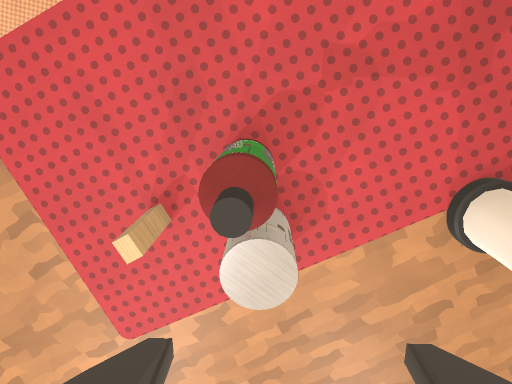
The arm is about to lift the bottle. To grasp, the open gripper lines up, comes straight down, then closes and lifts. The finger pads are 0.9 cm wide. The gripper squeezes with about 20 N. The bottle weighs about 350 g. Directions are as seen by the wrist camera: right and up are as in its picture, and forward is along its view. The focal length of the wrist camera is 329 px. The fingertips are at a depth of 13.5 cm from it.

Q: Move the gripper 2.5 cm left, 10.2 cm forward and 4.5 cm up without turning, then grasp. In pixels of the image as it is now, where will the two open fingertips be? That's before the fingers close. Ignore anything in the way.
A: (174, 218) and (305, 219)

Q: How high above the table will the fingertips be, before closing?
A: 16.4 cm

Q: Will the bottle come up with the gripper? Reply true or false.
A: true

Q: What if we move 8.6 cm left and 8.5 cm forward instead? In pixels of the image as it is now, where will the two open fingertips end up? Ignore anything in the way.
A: (77, 287) and (218, 290)

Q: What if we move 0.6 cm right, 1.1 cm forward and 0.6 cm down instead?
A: (193, 348) and (407, 353)

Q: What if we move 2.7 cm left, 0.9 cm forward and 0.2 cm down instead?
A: (117, 341) and (333, 346)

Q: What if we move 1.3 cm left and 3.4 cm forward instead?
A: (164, 316) and (348, 320)
